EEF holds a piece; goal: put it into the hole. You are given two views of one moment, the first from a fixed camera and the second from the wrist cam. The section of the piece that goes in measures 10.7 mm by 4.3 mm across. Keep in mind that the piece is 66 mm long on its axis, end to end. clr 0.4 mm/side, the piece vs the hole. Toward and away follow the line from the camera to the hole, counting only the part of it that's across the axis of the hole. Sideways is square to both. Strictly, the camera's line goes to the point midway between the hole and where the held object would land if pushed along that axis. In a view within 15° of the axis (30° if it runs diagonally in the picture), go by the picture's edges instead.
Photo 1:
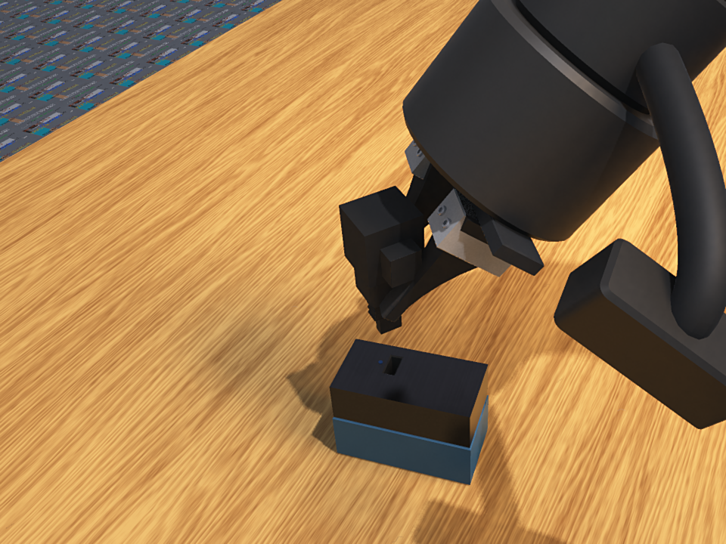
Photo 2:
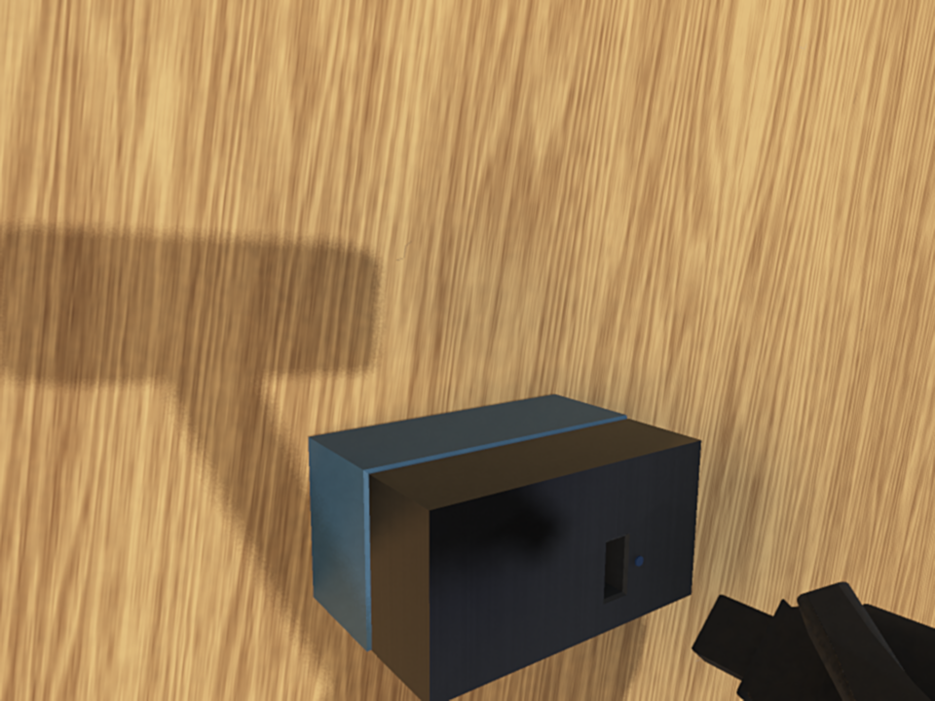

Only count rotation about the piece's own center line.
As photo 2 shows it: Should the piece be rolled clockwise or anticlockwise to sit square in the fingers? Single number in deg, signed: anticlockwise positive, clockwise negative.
-18
